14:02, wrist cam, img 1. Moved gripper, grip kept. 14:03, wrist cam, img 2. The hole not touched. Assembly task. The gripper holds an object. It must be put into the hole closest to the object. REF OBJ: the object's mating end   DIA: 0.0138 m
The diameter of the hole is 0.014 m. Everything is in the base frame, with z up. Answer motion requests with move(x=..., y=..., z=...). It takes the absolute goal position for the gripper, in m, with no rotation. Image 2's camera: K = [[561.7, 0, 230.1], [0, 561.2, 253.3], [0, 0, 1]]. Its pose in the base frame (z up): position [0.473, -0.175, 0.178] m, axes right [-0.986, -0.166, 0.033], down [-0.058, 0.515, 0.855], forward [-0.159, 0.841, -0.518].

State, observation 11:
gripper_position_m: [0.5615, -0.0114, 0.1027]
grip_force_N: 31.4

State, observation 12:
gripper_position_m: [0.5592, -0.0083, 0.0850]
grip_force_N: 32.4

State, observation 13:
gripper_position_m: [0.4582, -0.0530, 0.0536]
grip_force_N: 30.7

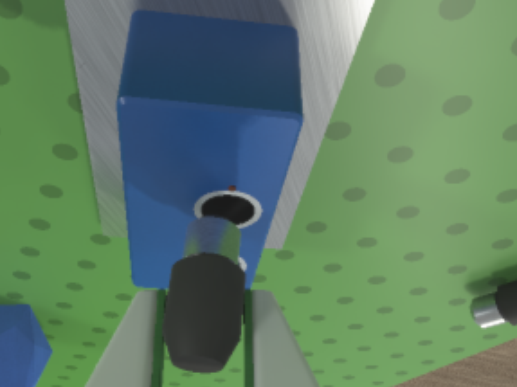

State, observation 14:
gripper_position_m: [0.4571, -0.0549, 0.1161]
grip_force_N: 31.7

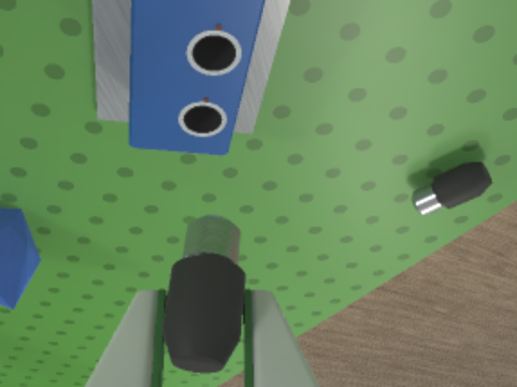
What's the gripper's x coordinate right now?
0.4571 m

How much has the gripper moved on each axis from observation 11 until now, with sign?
[-0.1044, -0.0435, 0.0134]
